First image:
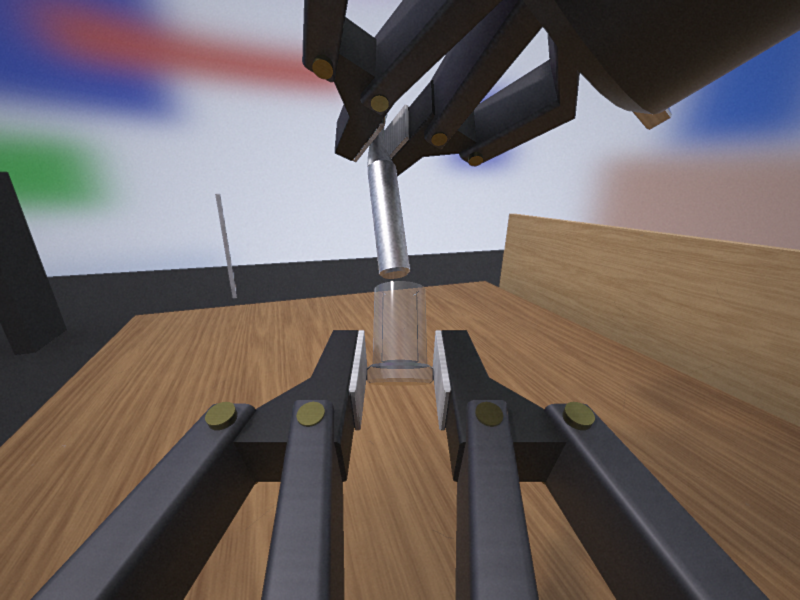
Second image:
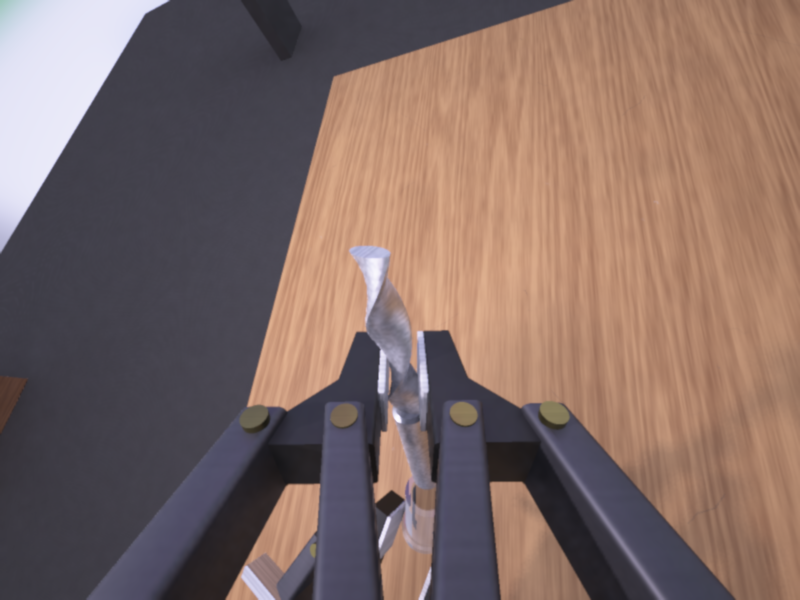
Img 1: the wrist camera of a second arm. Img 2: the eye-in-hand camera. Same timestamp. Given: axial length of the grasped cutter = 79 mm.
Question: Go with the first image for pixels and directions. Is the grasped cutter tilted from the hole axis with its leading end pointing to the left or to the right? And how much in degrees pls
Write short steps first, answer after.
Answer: Leading end at (395, 275)
30 mm back along its center line: (383, 182)
If it were straight, that would be at (395, 187)
The difference has a component of 12.0 px to the left
At about 3.19 px/mm, that's 12.0 / 3.19 = 3.8 mm
Its tail end leans asin(3.8 / 30) = 7° that way, so its leading end points to the right
Answer: Right, 7°

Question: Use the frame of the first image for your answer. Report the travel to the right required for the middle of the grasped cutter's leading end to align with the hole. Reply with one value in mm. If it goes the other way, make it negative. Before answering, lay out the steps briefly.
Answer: Leading end at (395, 275), hole at (399, 290)
Gap along the axis ≈ 5.4 mm
Pushed straight in, it lands at (395, 292)
Its miss has a component of 5.0 px to the left
Scale that way ≈ 3.56 px/mm
Offset = 5.0 / 3.56 = 1.4 mm
Answer: 1.4

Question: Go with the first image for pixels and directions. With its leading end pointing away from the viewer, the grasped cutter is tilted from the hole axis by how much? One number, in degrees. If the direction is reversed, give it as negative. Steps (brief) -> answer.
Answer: Leading end at (395, 275)
30 mm back along its center line: (383, 182)
If it were straight, that would be at (395, 187)
The difference has a component of 6.4 px toward the viewer
At about 2.09 px/mm, that's 6.4 / 2.09 = 3.1 mm
Its tail end leans asin(3.1 / 30) = 6° that way, so its leading end points away from the viewer
Answer: 6

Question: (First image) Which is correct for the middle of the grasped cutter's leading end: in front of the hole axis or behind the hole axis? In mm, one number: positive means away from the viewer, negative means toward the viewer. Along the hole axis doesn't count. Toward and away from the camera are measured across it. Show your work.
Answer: The first image: leading end at (395, 275), hole at (399, 290)
The second image: leading end at (427, 475), hole at (427, 492)
Let g be the gap along the axis, d the offset away from the first image's camera, and s the offset to the right in the first image
s ≈ -1.4 mm
In the first image it looks 4.4 mm out along the axis: 0.94 g - 0.34 d = 4.4
In the second image it looks 4.5 mm out along the axis: 0.41 g + 0.82 d - 0.4 s = 4.5
Solving: g = 5.4 mm, d = 2.1 mm
Answer: 2.1
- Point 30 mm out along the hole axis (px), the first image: (399, 198)
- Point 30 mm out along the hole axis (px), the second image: (431, 437)
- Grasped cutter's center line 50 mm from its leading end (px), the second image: (398, 366)
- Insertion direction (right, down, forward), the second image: [0.02, 0.82, 0.57]
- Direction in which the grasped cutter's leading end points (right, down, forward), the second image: [0.18, 0.80, 0.57]
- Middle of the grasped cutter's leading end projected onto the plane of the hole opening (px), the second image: (426, 484)

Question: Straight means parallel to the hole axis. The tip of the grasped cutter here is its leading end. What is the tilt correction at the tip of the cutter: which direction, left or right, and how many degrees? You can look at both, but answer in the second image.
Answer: Left, 9°
